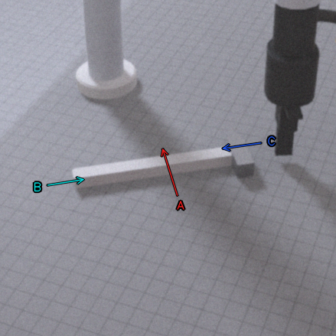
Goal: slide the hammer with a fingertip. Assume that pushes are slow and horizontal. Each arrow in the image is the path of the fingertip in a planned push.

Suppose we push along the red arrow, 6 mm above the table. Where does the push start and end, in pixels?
From [177, 195] to [162, 149]

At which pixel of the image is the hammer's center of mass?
[227, 156]

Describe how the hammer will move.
It slides, and turns clockwise by about 30° (seen from above).
